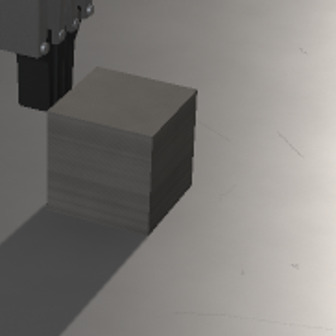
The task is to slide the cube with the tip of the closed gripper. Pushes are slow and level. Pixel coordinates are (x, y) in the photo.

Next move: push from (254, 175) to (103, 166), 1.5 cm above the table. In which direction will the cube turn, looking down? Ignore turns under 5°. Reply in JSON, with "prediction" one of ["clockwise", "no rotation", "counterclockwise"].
{"prediction": "no rotation"}
